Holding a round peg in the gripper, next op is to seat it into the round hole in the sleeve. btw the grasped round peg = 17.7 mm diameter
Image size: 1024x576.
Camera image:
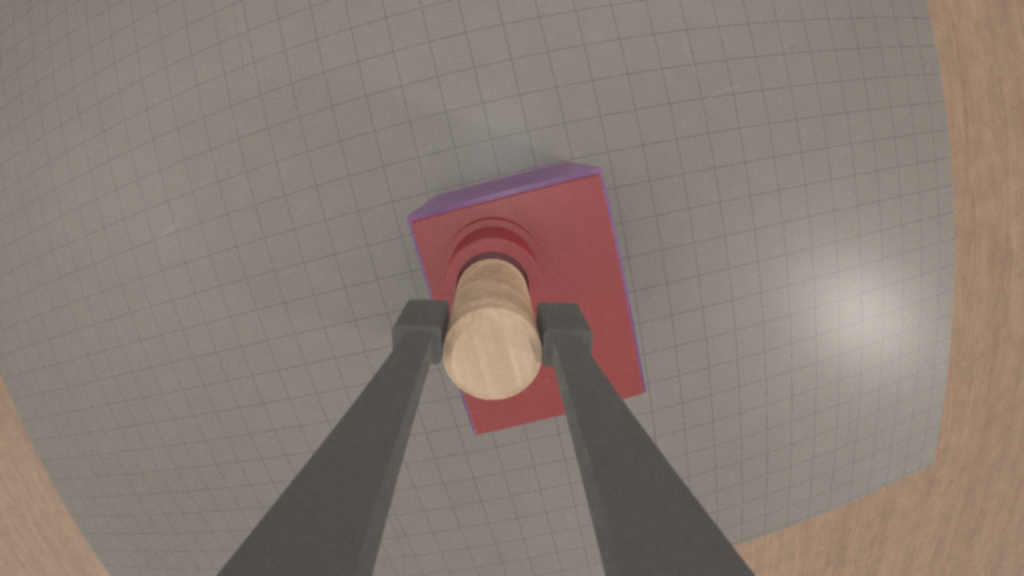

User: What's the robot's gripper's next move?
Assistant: It's lined up and straight, so guide it straight in.
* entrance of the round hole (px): [492, 287]
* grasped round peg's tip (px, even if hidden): [492, 291]
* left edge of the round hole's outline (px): [455, 287]
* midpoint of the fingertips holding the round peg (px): [492, 317]
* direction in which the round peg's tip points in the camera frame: [-0.04, -0.26, 0.96]
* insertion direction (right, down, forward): [-0.03, -0.26, 0.97]
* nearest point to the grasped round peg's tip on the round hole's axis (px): [492, 291]
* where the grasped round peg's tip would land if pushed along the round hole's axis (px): [492, 287]
